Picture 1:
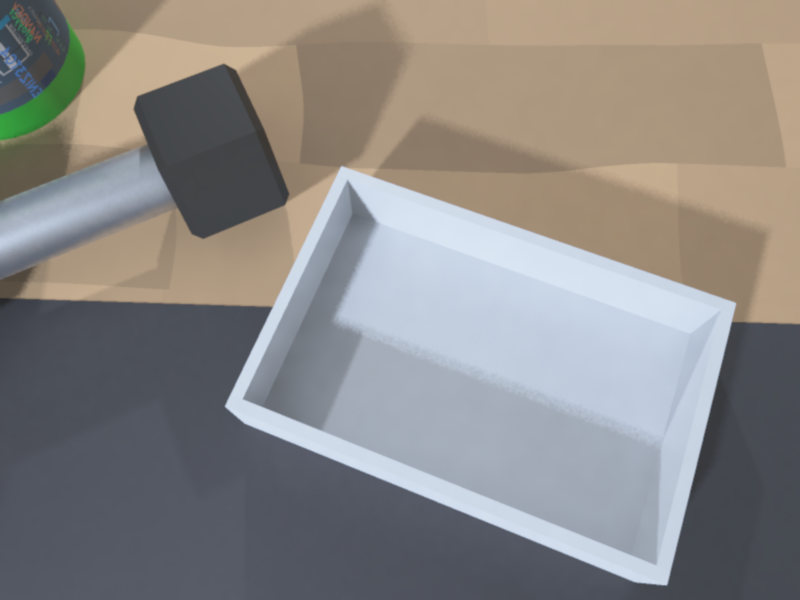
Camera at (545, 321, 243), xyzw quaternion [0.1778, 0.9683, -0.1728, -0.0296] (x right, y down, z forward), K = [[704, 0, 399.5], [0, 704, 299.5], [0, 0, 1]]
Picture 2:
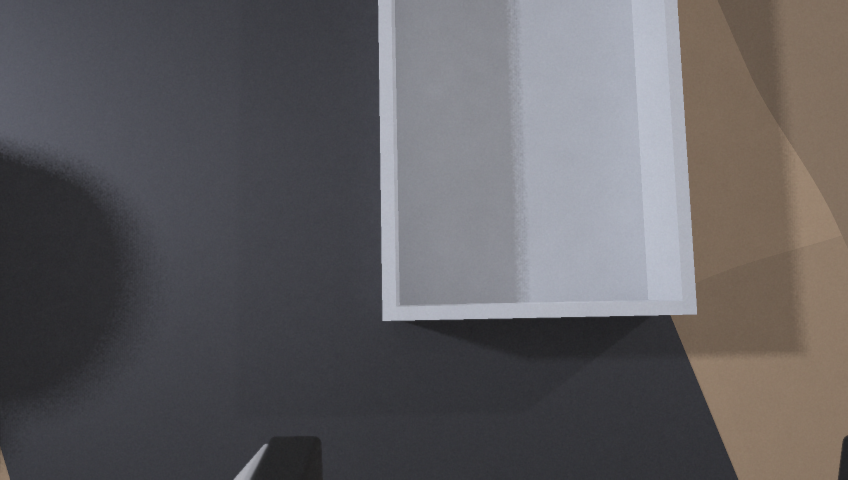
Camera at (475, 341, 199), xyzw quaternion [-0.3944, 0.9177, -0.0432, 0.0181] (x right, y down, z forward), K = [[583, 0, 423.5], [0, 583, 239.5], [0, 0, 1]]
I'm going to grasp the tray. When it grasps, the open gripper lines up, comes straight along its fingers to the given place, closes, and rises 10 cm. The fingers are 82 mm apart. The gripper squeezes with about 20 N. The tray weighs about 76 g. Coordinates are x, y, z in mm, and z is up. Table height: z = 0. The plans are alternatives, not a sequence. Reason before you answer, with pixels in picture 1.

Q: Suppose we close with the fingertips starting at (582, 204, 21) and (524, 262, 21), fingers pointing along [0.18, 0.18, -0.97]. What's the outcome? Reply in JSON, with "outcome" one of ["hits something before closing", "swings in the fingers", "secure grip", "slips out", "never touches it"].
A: Open fingertips: (181, 258) and (398, 352)
Their height above the table: 21 mm
Way in: a finger hits the dumbbell at (158, 170).
Answer: {"outcome": "hits something before closing"}

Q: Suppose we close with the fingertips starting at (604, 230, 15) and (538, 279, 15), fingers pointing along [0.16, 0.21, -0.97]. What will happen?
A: Open fingertips: (142, 354) and (376, 421)
Their height above the table: 15 mm
Way in: clear.
The fingers overlap it by 16 mm from their tips.
Width at the pads: 4 mm
Once gripped, the pads press on it head-on.
Weight: about 76 g
Center of mass: (480, 369)
The pads can hold that.
Answer: It's held firmly, and lifts cleanly.

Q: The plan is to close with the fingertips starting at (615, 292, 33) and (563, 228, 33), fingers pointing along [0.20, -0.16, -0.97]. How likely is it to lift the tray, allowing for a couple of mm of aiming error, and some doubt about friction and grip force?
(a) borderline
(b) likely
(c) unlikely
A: Open fingertips: (135, 547) and (246, 290)
Their height above the table: 33 mm
Way in: clear.
Between the pads: nothing. They close 10 mm to the side of it.
Answer: c

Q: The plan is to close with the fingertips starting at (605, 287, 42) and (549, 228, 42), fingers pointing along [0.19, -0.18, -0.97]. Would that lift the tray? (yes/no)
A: Open fingertips: (153, 517) and (283, 263)
Their height above the table: 42 mm
Way in: clear.
Between the pads: nothing. They close 12 mm short of it.
Answer: no
